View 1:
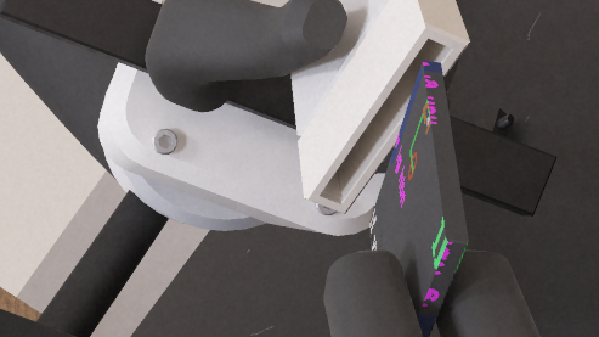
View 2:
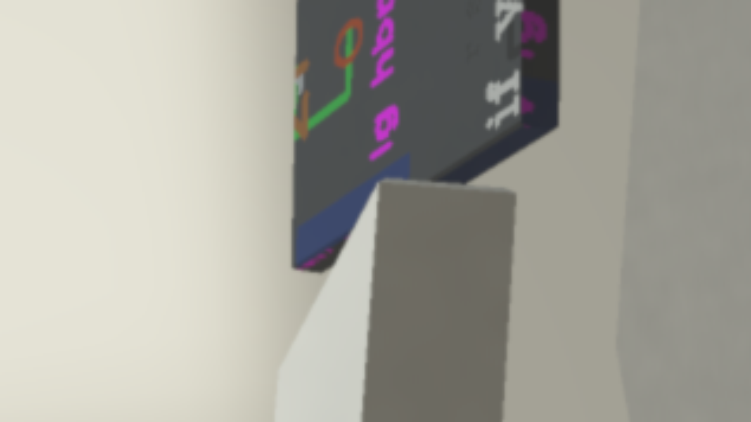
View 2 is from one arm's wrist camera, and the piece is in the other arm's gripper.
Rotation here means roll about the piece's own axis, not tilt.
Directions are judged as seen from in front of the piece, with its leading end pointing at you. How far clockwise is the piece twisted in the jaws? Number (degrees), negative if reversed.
-5
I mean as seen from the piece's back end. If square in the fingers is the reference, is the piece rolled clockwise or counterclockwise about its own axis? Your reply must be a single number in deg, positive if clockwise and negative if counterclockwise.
5
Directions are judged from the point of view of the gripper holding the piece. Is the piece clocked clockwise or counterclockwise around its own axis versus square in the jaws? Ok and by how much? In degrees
5° clockwise
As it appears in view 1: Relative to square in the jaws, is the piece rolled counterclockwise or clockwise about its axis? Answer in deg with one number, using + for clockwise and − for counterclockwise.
5
